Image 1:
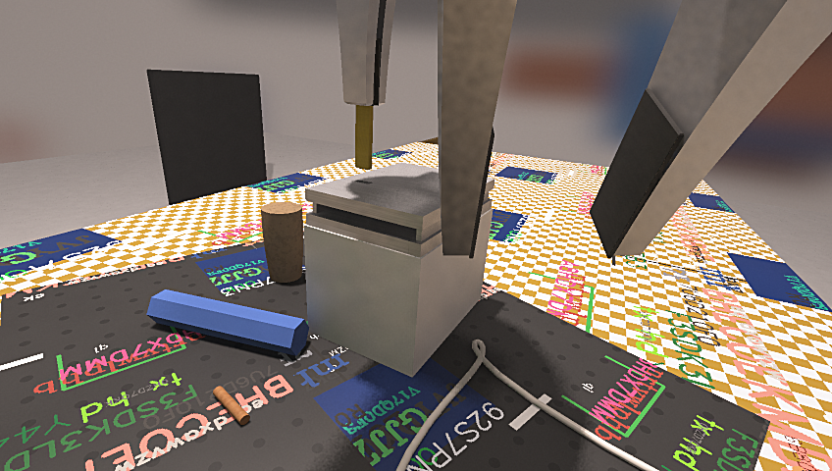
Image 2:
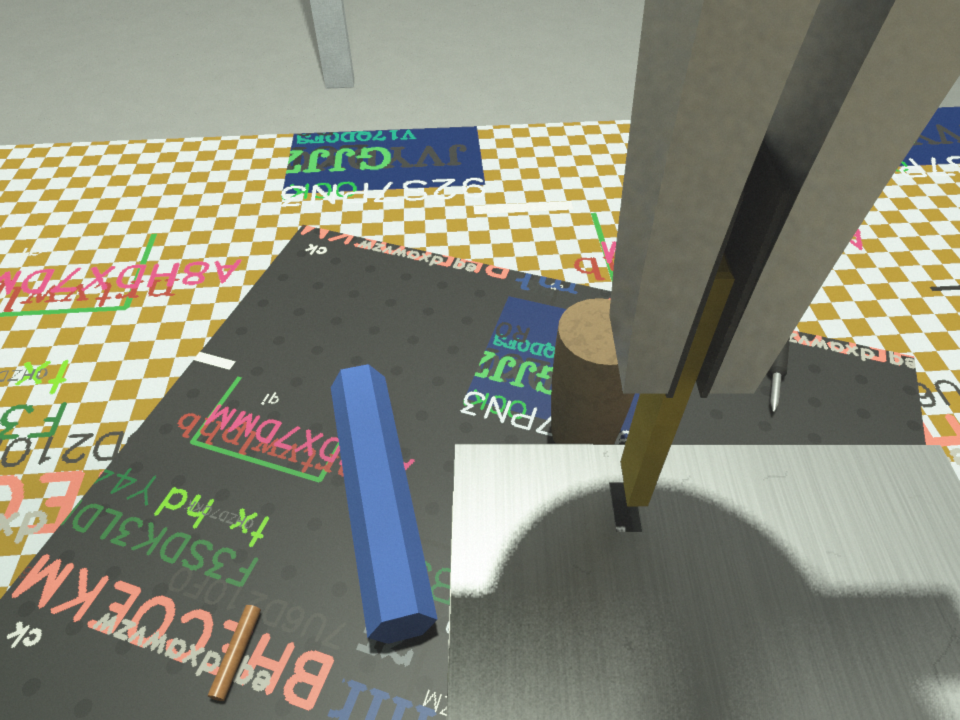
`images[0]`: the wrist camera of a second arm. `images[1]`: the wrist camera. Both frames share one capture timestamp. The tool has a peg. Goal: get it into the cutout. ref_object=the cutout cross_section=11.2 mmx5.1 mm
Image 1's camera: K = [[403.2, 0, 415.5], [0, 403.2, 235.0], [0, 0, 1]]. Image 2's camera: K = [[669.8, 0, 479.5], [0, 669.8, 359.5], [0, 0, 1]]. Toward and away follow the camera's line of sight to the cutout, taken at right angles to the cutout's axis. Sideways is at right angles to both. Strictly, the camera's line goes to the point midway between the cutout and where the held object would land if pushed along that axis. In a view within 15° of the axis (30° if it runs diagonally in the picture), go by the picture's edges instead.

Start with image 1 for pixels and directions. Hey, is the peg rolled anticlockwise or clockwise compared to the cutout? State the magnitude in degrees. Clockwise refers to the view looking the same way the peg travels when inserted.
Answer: 0 deg
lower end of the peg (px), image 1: [363, 168]
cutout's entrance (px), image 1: [363, 181]
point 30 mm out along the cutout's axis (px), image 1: [364, 133]
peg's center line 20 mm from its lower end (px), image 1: [364, 135]
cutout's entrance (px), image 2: [625, 506]
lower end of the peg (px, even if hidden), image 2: [633, 485]
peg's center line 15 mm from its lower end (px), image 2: [647, 441]
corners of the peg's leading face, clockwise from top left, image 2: [623, 466], [636, 466], [643, 504], [629, 504]
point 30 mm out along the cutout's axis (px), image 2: [654, 420]
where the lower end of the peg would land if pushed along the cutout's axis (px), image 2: [626, 505]
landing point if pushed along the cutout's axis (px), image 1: [363, 181]
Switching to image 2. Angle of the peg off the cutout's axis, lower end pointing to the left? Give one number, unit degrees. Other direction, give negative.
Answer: 0
